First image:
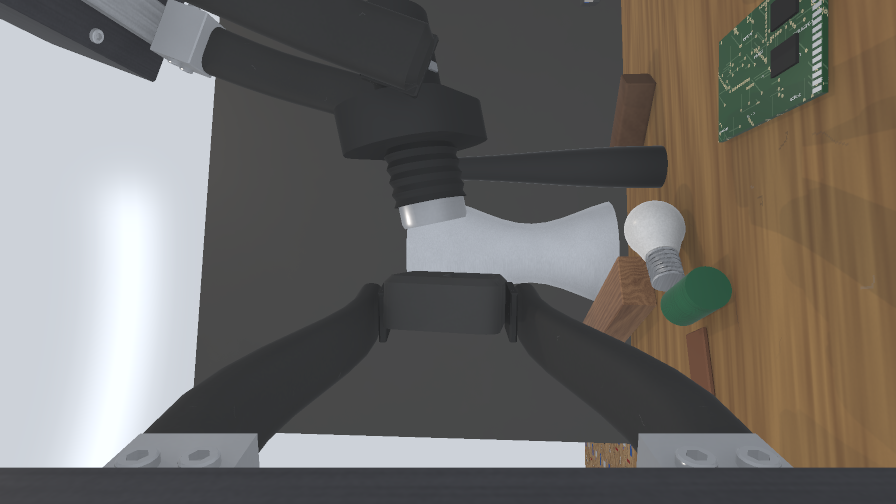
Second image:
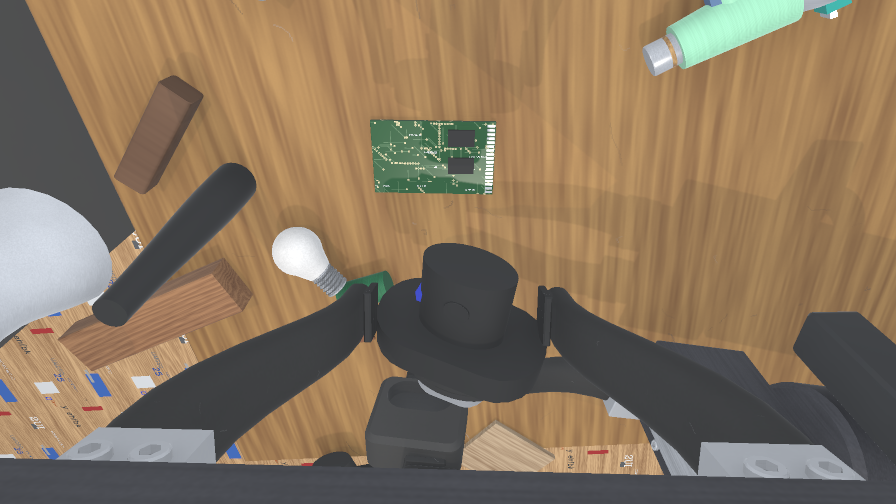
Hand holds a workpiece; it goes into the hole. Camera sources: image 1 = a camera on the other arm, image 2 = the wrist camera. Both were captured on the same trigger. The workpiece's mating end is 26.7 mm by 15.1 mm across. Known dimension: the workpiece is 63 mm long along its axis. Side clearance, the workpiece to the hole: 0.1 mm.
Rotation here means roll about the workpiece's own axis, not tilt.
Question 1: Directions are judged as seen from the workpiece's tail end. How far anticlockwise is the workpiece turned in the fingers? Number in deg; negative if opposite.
-20.1
